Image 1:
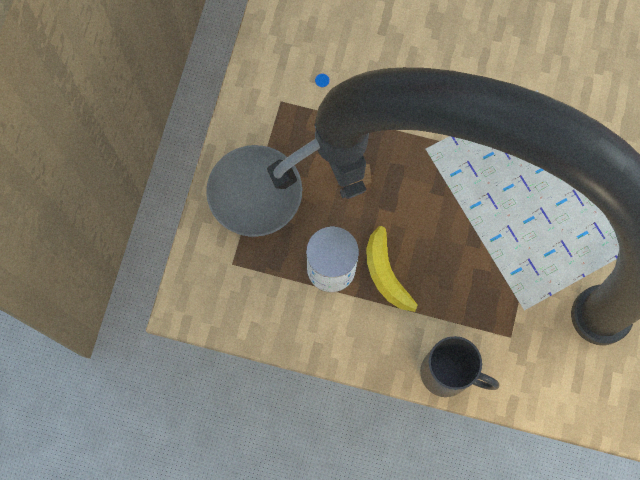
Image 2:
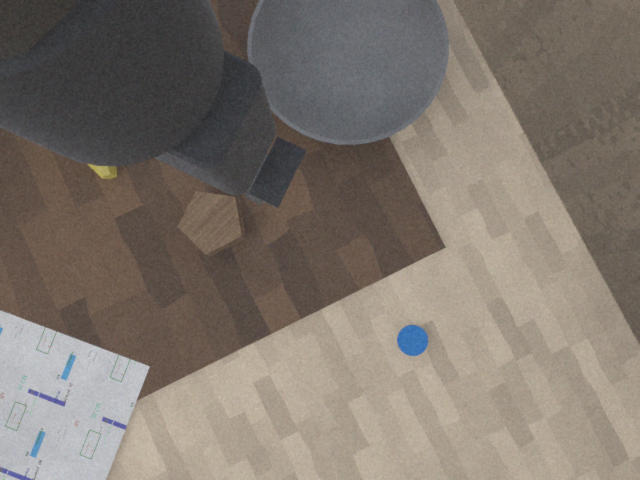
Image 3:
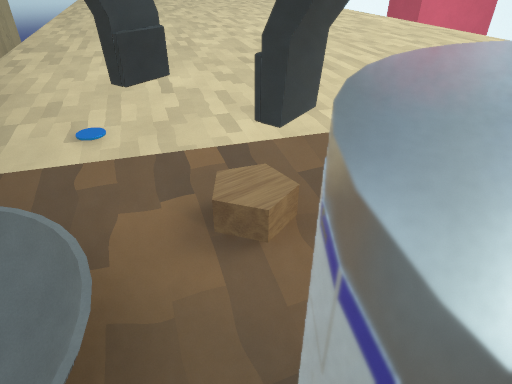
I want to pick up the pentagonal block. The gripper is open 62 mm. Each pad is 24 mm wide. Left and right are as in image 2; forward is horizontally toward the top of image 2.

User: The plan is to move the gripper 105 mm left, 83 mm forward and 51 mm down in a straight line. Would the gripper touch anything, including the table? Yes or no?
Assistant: Yes
